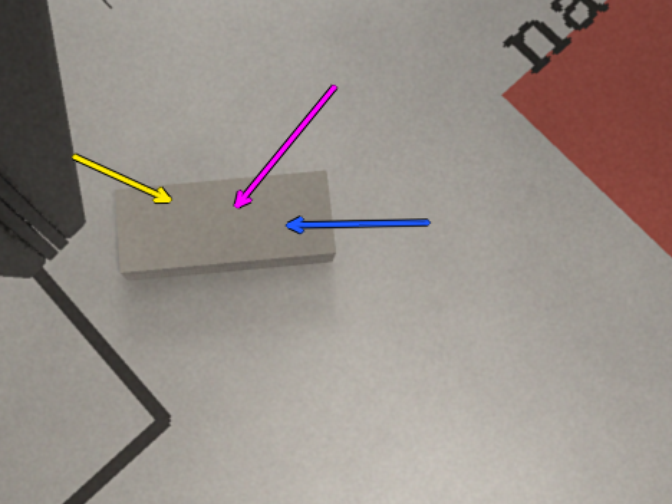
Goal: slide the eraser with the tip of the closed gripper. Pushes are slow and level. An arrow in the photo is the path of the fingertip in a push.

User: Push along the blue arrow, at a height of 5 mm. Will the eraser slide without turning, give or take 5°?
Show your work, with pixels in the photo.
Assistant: The push goes from [427, 222] to [289, 225].
In the photo, it goes mostly left.
The center of mass is at [225, 226].
The push's line passes through the center of mass.
Pushing left, through the center of mass, slides it with almost no turn.
Answer: Yes
